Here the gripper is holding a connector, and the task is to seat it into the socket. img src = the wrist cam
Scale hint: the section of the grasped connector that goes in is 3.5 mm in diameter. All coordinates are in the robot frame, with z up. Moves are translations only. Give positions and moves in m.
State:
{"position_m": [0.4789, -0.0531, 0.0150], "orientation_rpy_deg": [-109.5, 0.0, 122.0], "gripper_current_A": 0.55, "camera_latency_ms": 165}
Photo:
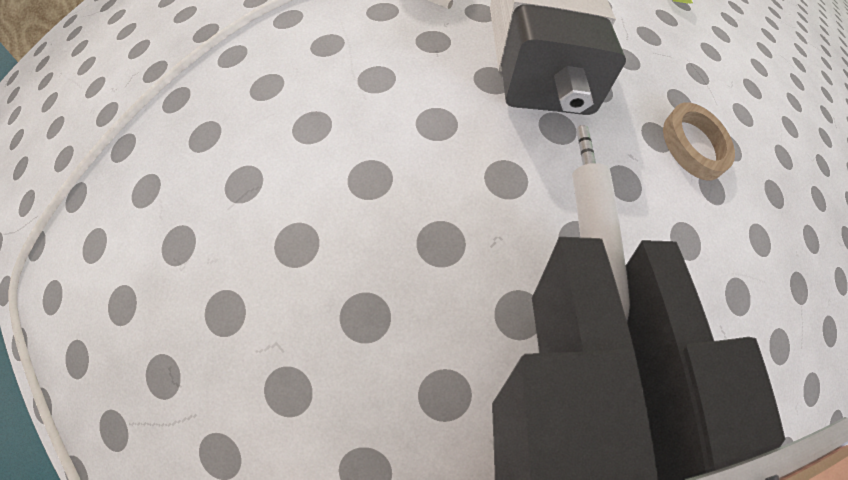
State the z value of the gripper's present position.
0.0150
